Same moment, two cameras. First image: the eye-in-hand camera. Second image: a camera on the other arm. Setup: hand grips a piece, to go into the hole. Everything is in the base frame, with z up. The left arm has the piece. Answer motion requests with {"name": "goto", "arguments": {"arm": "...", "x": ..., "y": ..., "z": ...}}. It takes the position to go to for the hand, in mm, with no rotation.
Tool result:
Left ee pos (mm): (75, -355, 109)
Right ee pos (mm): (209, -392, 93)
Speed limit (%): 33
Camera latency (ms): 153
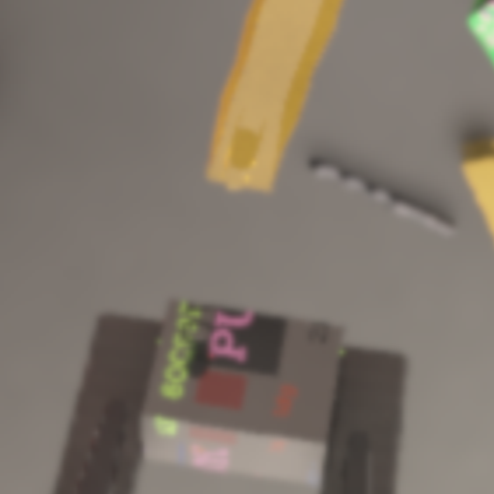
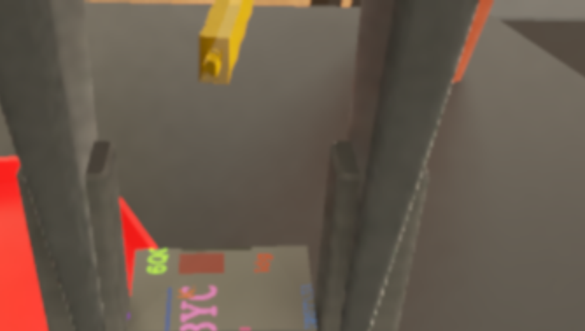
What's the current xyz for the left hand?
(75, -355, 109)
